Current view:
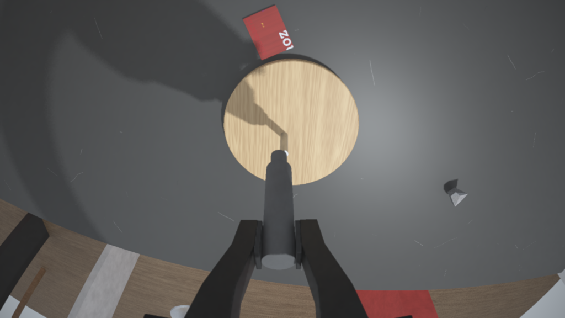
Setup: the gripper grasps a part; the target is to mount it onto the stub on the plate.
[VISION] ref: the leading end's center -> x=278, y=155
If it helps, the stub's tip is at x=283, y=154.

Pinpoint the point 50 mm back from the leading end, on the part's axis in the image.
x=278, y=218
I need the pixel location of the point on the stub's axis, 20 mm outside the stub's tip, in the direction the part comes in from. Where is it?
x=283, y=170
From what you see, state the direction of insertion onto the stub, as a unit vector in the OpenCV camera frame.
[0.01, -0.50, 0.86]
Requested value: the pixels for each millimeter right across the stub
1.6
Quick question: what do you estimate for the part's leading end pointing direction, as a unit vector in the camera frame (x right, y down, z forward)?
[-0.01, -0.63, 0.77]
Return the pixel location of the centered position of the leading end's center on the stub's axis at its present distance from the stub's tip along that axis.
x=283, y=156
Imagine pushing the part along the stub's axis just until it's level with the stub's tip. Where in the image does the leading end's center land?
x=279, y=153
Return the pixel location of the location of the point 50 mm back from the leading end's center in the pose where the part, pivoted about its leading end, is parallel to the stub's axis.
x=276, y=207
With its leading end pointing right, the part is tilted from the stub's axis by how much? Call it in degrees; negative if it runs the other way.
-1
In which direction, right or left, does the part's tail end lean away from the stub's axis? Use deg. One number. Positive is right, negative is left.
+1
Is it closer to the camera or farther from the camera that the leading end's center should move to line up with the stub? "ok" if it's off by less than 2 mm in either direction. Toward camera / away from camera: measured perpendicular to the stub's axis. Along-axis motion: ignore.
ok
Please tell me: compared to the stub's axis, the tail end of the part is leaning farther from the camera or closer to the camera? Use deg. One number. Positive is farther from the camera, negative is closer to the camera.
+9
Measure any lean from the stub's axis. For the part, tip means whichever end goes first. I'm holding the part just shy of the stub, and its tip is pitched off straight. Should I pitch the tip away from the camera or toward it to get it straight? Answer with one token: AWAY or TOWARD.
AWAY
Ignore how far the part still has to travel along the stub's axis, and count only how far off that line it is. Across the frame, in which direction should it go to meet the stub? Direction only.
right
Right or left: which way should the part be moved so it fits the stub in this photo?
right
